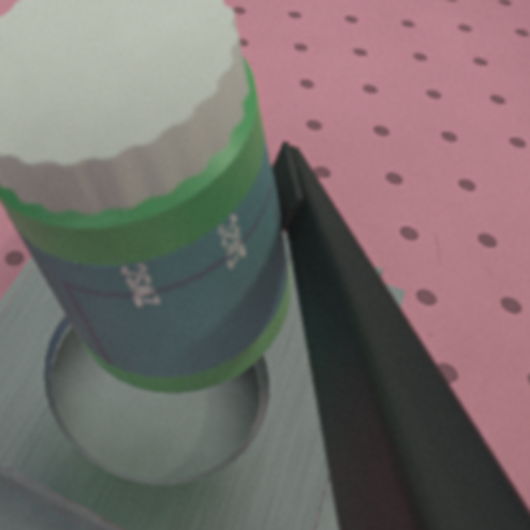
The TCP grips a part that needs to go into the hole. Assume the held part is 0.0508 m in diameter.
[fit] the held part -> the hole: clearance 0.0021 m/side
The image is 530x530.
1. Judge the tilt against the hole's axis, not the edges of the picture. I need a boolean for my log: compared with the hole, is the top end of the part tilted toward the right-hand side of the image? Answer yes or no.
no
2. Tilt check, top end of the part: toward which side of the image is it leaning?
Left
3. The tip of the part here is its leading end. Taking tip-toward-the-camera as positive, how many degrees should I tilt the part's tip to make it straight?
7.4 degrees
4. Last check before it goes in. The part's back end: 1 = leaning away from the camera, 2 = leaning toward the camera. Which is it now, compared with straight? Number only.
2
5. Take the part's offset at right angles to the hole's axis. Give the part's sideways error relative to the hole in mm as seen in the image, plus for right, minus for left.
+3 mm
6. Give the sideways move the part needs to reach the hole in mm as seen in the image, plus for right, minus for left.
-3 mm
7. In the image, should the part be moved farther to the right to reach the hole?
No
